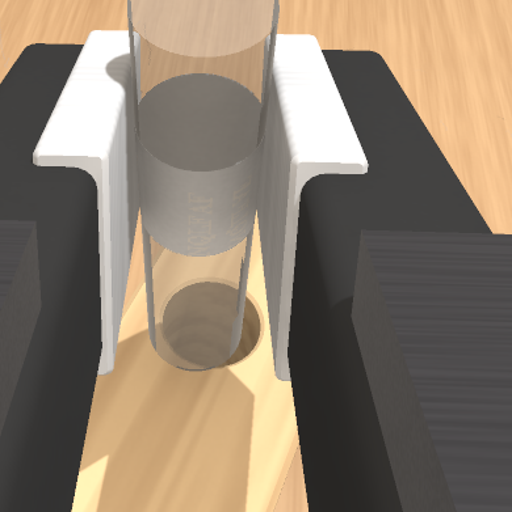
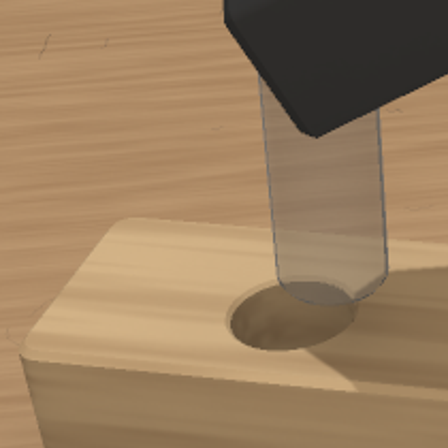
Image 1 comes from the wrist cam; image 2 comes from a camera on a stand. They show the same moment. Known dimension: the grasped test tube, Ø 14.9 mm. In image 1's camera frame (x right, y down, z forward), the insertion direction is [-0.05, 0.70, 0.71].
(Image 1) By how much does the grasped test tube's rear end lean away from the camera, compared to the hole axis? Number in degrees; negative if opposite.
-5

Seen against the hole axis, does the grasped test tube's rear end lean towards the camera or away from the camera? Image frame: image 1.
Towards

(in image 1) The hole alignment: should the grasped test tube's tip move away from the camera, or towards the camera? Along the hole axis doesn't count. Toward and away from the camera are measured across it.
Away

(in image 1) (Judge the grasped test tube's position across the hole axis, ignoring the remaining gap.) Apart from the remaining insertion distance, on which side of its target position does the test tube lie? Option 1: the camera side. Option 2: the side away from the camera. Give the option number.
1

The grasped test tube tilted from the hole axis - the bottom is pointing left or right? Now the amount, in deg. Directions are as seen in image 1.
3° right
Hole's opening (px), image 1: (211, 320)
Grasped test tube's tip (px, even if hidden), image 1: (194, 330)
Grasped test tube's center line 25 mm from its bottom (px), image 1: (197, 245)
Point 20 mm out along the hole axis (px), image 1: (222, 251)
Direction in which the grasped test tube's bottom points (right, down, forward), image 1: [0.01, 0.65, 0.76]
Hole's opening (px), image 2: (292, 312)
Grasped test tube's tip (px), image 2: (333, 276)
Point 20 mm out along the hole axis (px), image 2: (269, 187)
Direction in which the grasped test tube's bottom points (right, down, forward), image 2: [-0.05, 0.78, 0.62]
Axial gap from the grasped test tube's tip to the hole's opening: 7 mm
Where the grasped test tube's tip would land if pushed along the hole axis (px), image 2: (340, 318)
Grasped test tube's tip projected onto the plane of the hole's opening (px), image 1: (192, 352)

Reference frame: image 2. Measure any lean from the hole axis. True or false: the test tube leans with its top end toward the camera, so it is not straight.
True

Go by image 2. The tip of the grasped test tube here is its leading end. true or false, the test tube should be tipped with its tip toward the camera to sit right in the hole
true

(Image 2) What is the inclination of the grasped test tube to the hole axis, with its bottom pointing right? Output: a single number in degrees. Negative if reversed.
-4

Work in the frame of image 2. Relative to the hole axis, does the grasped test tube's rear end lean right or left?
Right

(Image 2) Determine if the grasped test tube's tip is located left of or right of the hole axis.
Right

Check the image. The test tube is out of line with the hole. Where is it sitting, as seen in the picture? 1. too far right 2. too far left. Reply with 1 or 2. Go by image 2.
1
